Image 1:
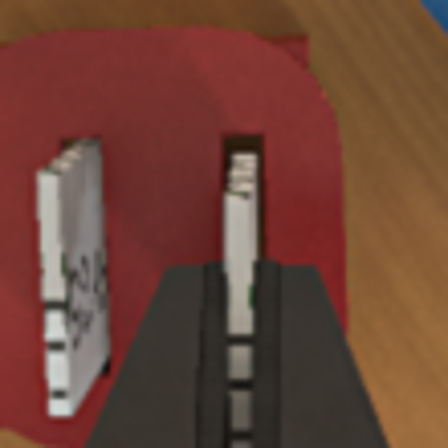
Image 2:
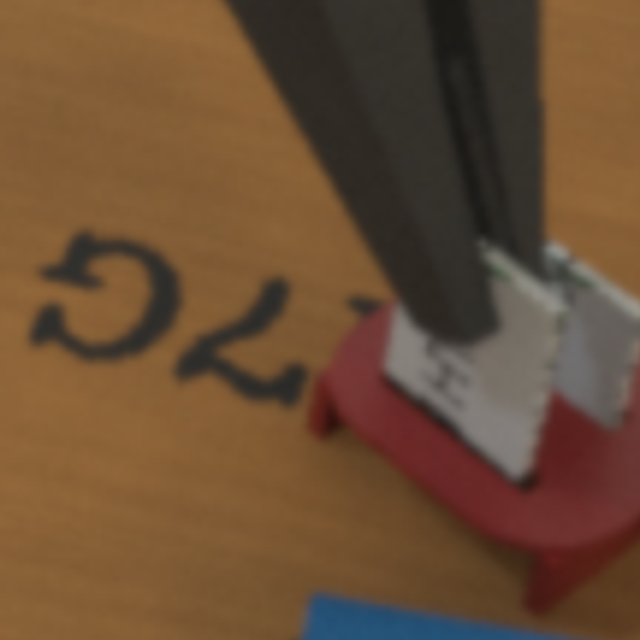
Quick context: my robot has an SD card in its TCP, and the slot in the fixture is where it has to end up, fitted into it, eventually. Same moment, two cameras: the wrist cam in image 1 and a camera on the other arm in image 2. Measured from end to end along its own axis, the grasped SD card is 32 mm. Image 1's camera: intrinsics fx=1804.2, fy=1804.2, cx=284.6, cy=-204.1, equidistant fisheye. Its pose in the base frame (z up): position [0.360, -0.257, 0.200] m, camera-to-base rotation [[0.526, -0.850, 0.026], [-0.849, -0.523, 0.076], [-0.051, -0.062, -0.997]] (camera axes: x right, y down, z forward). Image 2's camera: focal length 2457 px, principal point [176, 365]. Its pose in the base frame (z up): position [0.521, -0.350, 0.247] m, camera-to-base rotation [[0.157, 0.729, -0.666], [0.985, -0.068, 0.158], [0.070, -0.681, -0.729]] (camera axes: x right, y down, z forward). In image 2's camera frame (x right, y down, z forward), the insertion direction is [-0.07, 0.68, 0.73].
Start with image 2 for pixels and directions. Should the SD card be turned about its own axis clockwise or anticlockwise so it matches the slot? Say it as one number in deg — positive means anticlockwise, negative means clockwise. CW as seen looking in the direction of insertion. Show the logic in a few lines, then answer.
Across its leading end, its midline runs from [390, 366] to [523, 477]
Matched to the slot, that would run from [389, 367] to [524, 476]
So it's rolled about 1° clockwise
So: 1
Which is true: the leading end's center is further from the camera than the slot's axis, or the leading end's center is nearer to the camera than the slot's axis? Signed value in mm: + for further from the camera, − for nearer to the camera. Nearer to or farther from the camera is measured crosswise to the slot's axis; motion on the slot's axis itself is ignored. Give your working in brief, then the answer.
Leading end at [456, 420], slot at [461, 426]
Gap along the axis ≈ 0.4 mm
Pushed straight in, it lands at [455, 423]
Its miss has a component of 2.4 px further from the camera
Scale that way ≈ 5.62 px/mm
Offset = 2.4 / 5.62 = 0.4 mm
So: 0.4
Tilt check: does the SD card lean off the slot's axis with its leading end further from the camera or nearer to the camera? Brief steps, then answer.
Leading end at [456, 420]
30 mm back along its center line: [488, 264]
If it were straight, that would be at [494, 256]
The difference has a component of 9.0 px nearer to the camera
At about 5.67 px/mm, that's 9.0 / 5.67 = 1.6 mm
Its rear end leans asin(1.6 / 30) = 3° that way, so its leading end points further from the camera
So: further
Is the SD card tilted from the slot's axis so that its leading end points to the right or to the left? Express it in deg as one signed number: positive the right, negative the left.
1
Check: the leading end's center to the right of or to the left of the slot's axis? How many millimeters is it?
left, 0.8 mm
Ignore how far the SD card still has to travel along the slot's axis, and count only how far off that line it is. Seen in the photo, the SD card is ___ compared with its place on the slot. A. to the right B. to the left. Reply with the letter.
B
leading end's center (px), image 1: [247, 266]
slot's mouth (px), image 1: [246, 257]
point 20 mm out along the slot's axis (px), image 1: [230, 297]
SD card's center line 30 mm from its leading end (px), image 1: [240, 326]
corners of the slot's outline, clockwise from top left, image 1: [222, 136], [261, 135], [269, 375], [231, 376]
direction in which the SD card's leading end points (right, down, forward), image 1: [0.00, 0.08, 1.00]
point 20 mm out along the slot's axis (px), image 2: [486, 320]
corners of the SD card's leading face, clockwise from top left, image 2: [385, 370], [396, 362], [529, 473], [517, 481]
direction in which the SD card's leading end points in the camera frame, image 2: [-0.04, 0.65, 0.76]
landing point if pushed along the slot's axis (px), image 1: [247, 265]
